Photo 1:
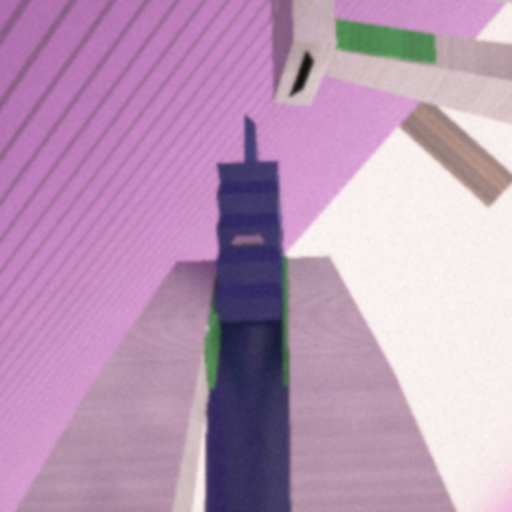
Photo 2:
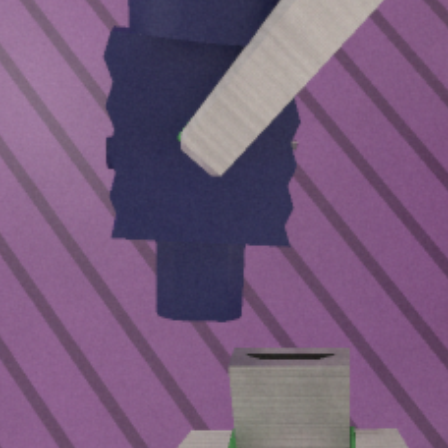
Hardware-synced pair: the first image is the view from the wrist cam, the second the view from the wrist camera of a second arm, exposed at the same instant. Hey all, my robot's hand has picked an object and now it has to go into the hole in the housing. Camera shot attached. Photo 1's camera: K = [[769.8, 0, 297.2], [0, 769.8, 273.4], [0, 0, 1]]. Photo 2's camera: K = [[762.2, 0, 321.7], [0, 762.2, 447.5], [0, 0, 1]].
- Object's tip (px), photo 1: (252, 135)
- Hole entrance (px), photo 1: (302, 75)
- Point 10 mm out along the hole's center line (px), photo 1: (304, 126)
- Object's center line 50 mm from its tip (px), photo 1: (255, 390)
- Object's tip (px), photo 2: (199, 319)
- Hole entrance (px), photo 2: (290, 356)
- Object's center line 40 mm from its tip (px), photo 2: (204, 59)
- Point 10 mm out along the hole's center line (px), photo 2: (287, 299)
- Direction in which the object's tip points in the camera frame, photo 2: [-0.10, 0.85, 0.52]
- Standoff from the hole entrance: 3.9 mm
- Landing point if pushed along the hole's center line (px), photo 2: (202, 340)
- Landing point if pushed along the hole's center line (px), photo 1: (251, 117)
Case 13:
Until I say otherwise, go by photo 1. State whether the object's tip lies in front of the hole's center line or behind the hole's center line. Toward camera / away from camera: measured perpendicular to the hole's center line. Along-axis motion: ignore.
Behind
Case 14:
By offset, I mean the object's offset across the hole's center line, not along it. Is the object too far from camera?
Yes
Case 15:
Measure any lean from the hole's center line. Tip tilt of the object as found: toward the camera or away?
As found, the tip is tilted 7° away from the camera.
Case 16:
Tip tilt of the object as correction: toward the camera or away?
As correction, the tip should be tilted 7° toward the camera.
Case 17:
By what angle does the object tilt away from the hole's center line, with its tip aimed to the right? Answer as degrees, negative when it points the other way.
0
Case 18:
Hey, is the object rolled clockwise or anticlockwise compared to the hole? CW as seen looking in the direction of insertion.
Anticlockwise
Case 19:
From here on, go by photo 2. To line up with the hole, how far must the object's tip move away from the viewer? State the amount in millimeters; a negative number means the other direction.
-9.1
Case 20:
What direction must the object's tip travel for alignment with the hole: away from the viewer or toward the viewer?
Toward
